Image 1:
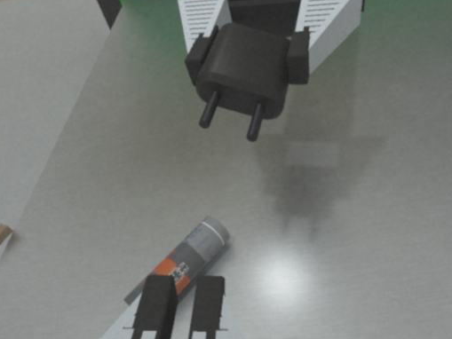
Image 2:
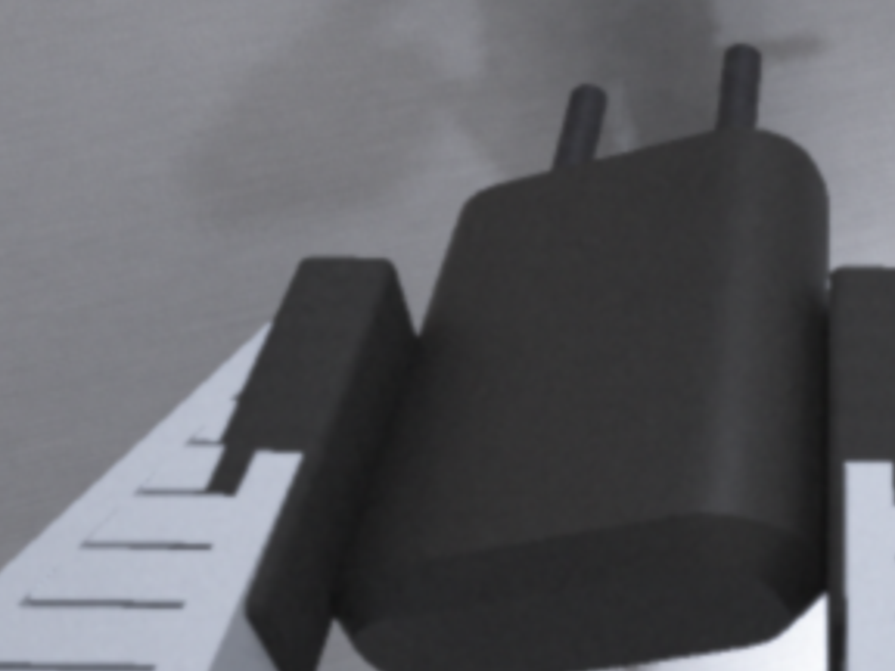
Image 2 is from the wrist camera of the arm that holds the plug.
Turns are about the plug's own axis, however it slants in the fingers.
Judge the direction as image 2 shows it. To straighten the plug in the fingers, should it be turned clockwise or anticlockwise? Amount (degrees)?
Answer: Clockwise, 20°
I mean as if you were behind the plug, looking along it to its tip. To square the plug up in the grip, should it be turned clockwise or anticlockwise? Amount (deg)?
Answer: Clockwise, 20°
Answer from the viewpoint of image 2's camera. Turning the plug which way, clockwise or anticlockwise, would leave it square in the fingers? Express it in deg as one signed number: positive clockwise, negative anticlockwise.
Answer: 20
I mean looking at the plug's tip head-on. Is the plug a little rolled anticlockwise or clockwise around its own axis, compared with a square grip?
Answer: Clockwise
